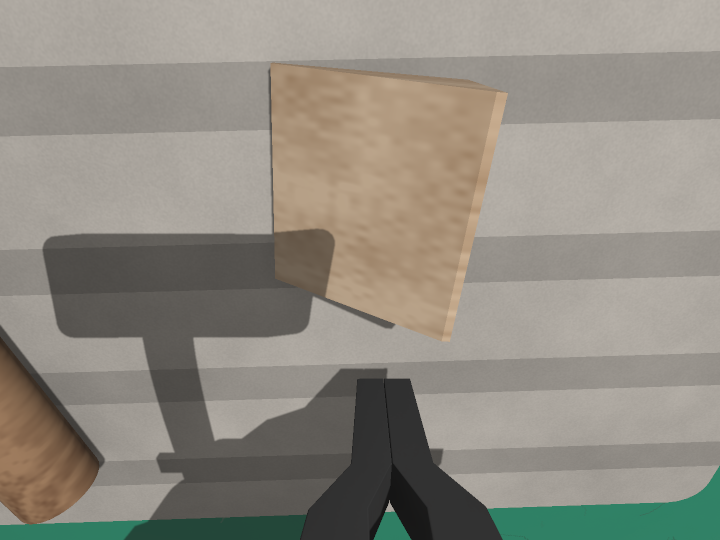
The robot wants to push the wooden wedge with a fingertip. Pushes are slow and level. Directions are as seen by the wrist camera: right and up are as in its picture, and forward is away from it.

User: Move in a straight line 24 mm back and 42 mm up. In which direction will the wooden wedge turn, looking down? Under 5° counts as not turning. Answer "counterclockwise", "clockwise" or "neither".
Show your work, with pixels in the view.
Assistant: The push goes from [382, 398] to [388, 258].
In the view, it goes mostly up.
The center of mass is at [388, 201]. Projected to the push's height, it's at [389, 207].
The push's line passes through the center of mass.
Pushing up, through the center of mass, slides it with almost no turn.
Answer: neither

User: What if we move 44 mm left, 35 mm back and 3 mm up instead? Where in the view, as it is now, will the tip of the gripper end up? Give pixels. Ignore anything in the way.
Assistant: [195, 430]

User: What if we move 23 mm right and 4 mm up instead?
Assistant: [455, 385]

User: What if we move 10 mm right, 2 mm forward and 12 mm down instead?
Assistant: [414, 435]
